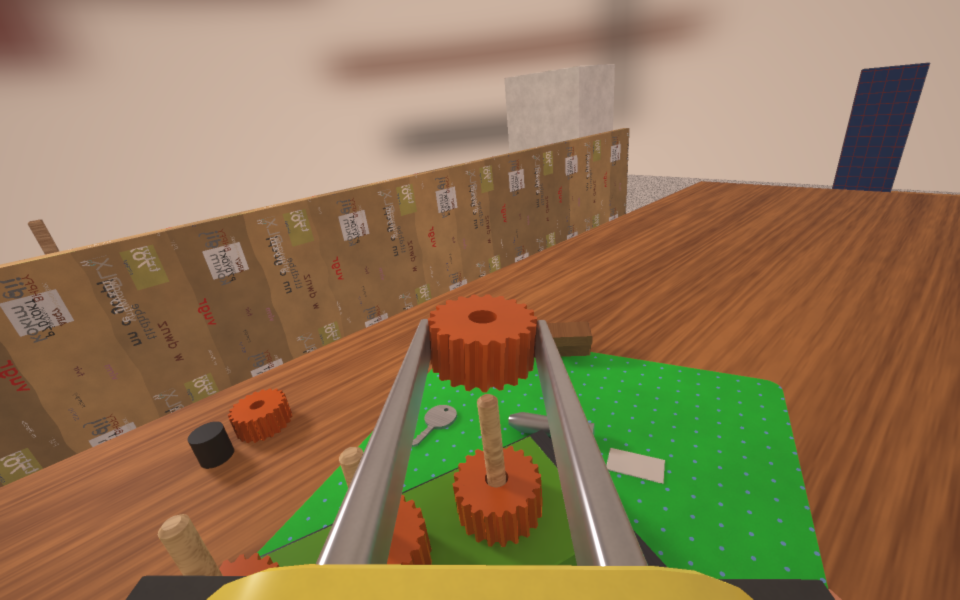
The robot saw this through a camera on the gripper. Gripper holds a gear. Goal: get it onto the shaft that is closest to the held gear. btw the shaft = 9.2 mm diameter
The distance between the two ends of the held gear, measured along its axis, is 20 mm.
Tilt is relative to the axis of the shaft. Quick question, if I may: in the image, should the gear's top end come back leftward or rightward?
It should come back 6.0° leftward.

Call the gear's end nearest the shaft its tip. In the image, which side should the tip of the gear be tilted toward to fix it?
Right
